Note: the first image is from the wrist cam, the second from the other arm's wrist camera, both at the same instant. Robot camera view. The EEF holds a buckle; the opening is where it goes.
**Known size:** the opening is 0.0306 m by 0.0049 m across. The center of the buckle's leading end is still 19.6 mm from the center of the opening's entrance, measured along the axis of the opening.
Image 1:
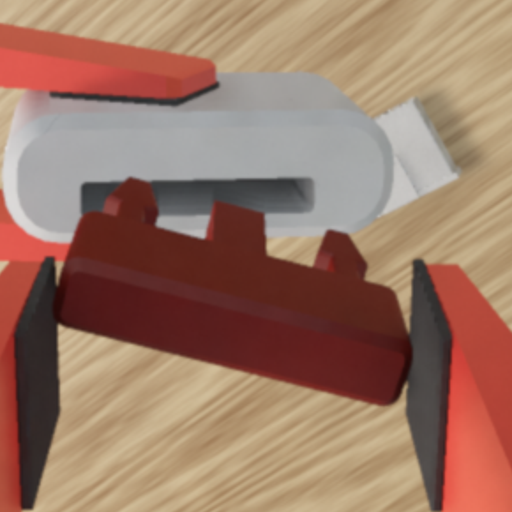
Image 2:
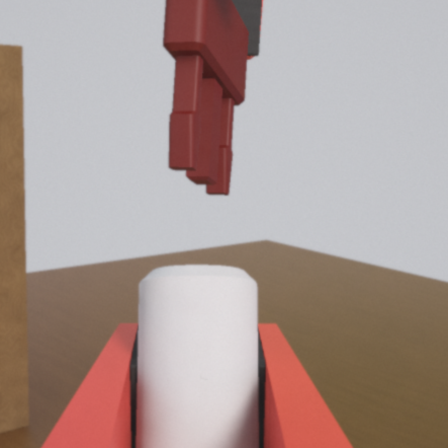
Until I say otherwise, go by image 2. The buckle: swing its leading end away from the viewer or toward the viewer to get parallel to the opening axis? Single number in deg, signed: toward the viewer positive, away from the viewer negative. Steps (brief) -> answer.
Leading end at [201, 182]
30 mm back along its center line: [211, 17]
If it were straight, that would be at [201, 25]
The difference has a component of 9.2 px toward the viewer
At about 2.68 px/mm, that's 9.2 / 2.68 = 3.4 mm
Its tail end leans asin(3.4 / 30) = 7° that way, so its leading end points away from the viewer
Final answer: 7
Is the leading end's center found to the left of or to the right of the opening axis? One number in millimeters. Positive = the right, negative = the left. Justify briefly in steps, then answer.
Leading end at [201, 182], opening at [212, 290]
Gap along the axis ≈ 19.6 mm
Pushed straight in, it lands at [201, 292]
Its miss has a component of 11.8 px to the left
Scale that way ≈ 5.88 px/mm
Offset = 11.8 / 5.88 = 2.0 mm
Final answer: -2.0
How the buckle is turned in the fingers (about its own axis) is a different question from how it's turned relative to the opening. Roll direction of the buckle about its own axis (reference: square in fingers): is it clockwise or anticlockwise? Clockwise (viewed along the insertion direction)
Clockwise
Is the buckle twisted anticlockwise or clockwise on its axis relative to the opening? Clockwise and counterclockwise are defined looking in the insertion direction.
Clockwise
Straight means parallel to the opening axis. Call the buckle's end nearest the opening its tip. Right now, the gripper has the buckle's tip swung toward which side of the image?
Left
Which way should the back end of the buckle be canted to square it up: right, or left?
It should be canted left.
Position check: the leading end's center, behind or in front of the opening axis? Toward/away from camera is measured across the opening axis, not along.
Behind
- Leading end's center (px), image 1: [235, 221]
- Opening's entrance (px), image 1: [198, 197]
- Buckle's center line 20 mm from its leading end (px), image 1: [234, 283]
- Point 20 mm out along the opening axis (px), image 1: [213, 239]
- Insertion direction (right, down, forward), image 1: [-0.13, -0.23, 0.96]
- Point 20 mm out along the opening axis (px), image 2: [212, 176]
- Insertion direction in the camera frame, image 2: [0.00, 0.98, -0.20]
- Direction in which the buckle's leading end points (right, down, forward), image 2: [-0.06, 0.99, -0.09]
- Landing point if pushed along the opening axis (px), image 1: [218, 182]
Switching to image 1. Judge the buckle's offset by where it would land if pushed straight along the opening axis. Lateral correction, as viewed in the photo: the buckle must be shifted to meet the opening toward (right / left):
Left
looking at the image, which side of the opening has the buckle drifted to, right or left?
right
